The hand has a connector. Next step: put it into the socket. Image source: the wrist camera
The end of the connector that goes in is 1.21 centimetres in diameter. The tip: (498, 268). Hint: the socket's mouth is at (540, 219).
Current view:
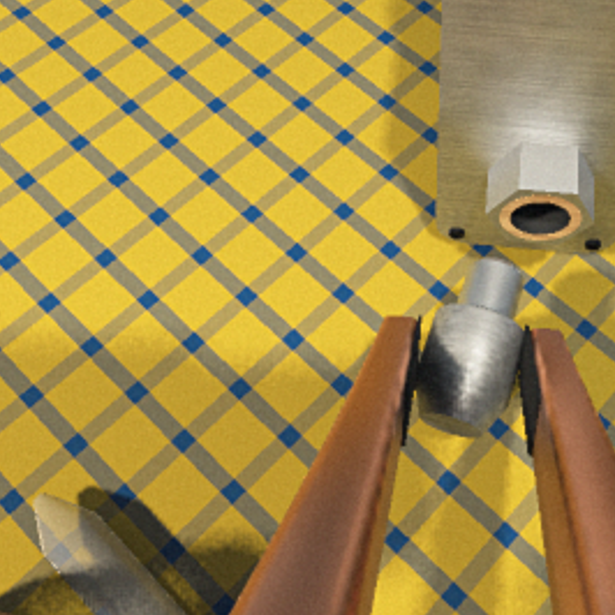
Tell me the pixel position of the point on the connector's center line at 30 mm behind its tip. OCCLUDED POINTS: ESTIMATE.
(458, 401)
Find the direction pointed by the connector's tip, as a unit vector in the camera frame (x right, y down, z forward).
[0.29, -0.89, 0.36]
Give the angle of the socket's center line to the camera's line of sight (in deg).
57°
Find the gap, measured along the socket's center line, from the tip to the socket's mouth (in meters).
0.0110 m
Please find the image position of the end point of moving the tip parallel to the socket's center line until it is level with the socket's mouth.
(501, 223)
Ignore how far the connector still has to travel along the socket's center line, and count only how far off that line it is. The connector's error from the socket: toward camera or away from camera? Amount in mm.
Away from camera, 2.1 mm.
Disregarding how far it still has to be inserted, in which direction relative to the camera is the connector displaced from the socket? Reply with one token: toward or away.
away
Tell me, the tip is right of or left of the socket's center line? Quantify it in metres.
Left, 0.0082 m
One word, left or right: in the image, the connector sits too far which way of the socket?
left
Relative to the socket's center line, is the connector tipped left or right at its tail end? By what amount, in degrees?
Left, 12°
